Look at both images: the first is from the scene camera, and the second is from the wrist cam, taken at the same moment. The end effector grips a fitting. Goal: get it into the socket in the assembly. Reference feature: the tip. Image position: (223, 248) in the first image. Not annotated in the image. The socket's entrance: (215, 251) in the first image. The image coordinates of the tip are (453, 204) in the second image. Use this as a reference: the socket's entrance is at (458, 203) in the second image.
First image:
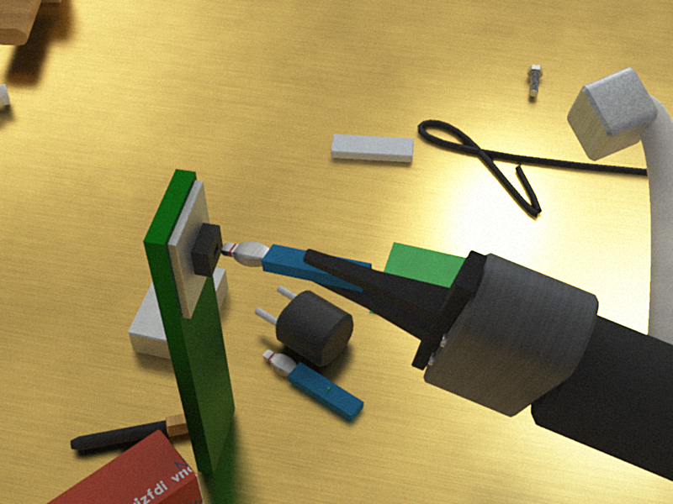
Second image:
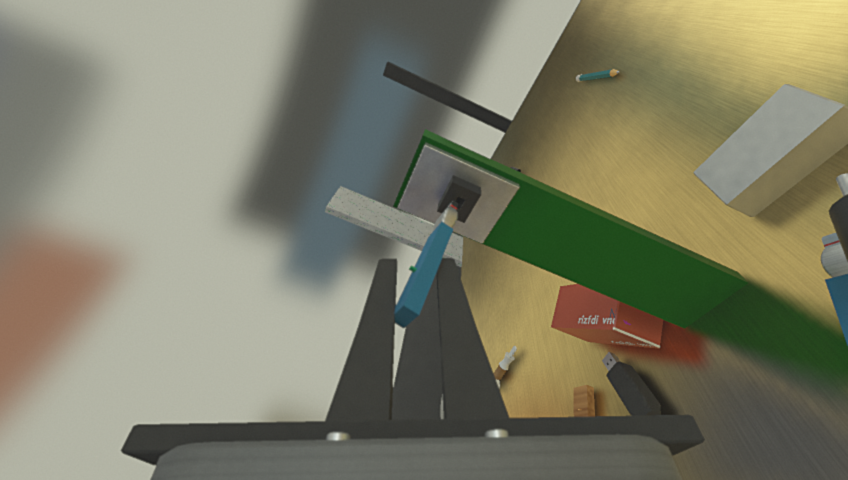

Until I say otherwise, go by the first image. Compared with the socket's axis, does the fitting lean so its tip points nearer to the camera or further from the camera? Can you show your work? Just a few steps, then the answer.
If it were straight, the fitting would be seen about 75° from end-on
It's seen about 63° from end-on
Its back end leans 75 - 63 = 12° nearer to the camera, so its tip points further from the camera
Final answer: Further

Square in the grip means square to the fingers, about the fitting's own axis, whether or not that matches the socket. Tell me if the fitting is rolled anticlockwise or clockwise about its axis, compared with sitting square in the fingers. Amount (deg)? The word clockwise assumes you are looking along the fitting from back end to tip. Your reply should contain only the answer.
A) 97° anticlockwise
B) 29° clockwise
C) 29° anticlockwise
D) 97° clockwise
B

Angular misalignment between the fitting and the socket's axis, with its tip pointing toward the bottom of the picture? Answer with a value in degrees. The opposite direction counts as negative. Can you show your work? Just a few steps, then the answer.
Tip at (223, 248)
30 mm back along its center line: (291, 262)
If it were straight, that would be at (296, 260)
The difference has a component of 2.9 px toward the bottom of the picture
At about 2.56 px/mm, that's 2.9 / 2.56 = 1.1 mm
Its back end leans asin(1.1 / 30) = 2° that way, so its tip points toward the top of the picture
Final answer: -2

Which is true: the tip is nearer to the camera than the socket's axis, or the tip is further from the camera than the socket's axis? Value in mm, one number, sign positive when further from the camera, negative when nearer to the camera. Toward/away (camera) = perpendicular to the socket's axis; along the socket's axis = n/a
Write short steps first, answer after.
The first image: tip at (223, 248), socket at (215, 251)
The second image: tip at (453, 204), socket at (458, 203)
Let g be the gap along the axis, d the offset away from the first image's camera, and s the offset downward in the first image
s ≈ -1.7 mm
In the first image it looks 2.7 mm out along the axis: 0.96 g + 0.26 d = 2.7
In the second image it looks -2.3 mm across the axis (right is positive): 0.96 d + 0.29 s = -2.3
Solving: g = 3.3 mm, d = -1.9 mm
Final answer: -1.9

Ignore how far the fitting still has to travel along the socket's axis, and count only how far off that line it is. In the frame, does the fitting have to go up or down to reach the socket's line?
It has to go down in the frame.

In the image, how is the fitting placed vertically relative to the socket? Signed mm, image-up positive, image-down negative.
+1.7 mm

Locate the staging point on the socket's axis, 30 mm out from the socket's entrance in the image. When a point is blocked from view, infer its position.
(288, 263)

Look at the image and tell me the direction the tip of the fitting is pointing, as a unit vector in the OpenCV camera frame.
[-0.92, -0.18, 0.35]

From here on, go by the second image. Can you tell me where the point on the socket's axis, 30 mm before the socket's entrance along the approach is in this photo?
(455, 243)

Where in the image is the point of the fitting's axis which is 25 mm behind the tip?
(436, 241)

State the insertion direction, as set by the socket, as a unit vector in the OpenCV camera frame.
[0.12, -0.58, 0.81]

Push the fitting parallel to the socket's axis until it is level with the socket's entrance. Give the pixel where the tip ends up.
(453, 201)

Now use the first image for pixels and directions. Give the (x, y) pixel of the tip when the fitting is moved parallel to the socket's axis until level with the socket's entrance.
(215, 247)
